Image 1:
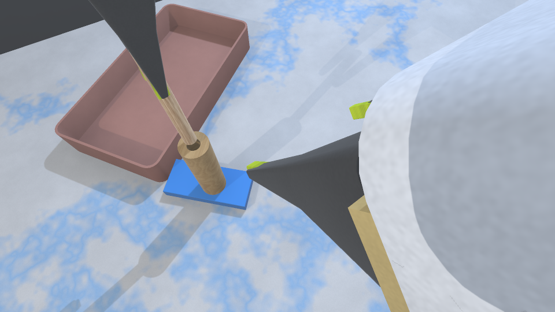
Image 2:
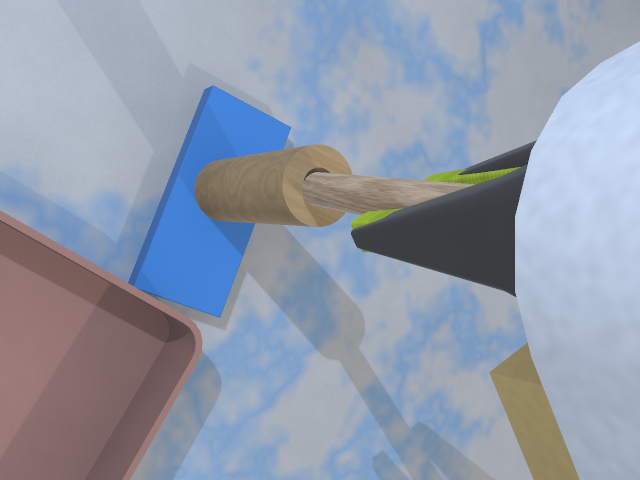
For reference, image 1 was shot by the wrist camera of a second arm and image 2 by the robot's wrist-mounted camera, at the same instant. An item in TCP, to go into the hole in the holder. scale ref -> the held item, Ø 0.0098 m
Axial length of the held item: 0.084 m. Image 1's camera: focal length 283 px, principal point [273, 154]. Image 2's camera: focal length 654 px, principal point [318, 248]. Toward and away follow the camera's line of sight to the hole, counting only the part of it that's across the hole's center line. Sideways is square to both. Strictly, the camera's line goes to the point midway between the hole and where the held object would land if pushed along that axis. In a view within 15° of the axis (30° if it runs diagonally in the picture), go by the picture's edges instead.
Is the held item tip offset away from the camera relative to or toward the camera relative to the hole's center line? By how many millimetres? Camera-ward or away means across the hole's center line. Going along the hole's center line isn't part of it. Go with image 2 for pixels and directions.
Toward, 2 mm
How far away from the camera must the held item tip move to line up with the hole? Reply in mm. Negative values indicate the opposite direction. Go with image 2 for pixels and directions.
2
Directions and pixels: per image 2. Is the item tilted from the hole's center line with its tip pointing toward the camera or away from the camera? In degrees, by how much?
Away, 8.4°
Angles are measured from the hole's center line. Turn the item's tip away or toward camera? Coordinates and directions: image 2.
toward
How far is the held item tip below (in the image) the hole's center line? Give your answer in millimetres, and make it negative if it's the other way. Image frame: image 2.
1
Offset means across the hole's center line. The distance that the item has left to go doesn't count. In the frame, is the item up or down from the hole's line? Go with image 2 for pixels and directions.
It's down from the line in the frame.
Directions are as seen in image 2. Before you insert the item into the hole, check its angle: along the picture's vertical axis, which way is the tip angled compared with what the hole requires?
Up
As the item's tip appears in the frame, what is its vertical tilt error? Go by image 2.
Tip tilted up
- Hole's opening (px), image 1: [193, 144]
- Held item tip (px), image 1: [190, 140]
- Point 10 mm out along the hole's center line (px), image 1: [189, 137]
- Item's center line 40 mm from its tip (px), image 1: [168, 101]
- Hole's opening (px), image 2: [319, 185]
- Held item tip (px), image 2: [317, 189]
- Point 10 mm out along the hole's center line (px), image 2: [336, 184]
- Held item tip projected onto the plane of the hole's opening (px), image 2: [312, 189]
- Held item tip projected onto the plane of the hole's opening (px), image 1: [191, 142]
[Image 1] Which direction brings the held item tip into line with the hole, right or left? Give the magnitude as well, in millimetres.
0 mm
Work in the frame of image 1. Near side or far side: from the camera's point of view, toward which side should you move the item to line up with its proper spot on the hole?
Near side
